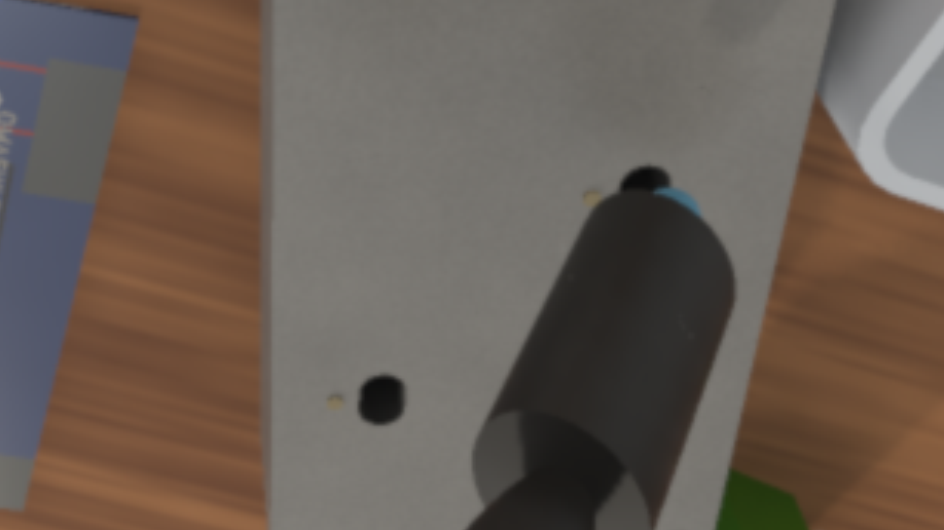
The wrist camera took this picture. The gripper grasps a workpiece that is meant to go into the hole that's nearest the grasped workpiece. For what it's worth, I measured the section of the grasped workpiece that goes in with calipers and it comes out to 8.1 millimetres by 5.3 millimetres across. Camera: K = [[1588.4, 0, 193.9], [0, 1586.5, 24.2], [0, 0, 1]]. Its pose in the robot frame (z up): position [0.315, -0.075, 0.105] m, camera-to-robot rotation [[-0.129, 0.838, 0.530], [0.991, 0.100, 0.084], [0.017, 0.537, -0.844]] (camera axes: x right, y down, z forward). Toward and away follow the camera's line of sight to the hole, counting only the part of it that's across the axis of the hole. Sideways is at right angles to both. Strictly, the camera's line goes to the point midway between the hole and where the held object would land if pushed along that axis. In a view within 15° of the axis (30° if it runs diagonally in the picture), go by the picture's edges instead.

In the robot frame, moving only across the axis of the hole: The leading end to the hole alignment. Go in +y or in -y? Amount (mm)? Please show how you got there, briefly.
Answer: Move right ≈ -2.3 mm, along [-0.55, 0.84, 0.00]
Move away from the camera ≈ 5.1 mm, along [0.84, 0.55, 0.00]
y: -2.3 × 0.84 + 5.1 × 0.55 = 0.9 mm
=> +y, 0.9 mm
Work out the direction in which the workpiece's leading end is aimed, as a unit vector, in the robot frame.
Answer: [-0.06, 0.48, -0.88]
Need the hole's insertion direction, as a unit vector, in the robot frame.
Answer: [0.00, 0.00, -1.00]
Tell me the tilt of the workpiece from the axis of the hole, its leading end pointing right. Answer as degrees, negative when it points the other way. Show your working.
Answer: Leading end at (677, 220)
30 mm back along its center line: (593, 417)
If it were straight, that would be at (775, 449)
The difference has a component of 156.3 px left
At about 12.03 px/mm, that's 156.3 / 12.03 = 13.0 mm
Its rear end leans asin(13.0 / 30) = 26° that way, so its leading end points right
=> 26
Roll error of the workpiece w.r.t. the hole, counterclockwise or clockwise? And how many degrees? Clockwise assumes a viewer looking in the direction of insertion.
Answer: Counterclockwise, 23°
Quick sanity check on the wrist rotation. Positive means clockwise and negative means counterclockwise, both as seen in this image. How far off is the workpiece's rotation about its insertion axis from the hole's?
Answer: -23°
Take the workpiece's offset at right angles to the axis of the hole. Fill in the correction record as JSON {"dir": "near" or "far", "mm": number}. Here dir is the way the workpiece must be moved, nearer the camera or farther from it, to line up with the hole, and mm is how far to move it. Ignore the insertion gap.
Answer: {"dir": "far", "mm": 5.1}
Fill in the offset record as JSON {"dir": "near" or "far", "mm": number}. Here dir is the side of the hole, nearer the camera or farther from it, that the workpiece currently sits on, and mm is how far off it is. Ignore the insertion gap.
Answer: {"dir": "near", "mm": 5.1}
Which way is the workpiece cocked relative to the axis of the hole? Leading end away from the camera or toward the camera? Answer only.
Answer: Away
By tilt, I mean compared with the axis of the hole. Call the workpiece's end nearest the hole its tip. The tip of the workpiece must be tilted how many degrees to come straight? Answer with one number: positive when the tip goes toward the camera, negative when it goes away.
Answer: +14°
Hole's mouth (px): (643, 196)
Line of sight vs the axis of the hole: 42°
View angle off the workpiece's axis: 38°
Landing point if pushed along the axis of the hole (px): (649, 154)
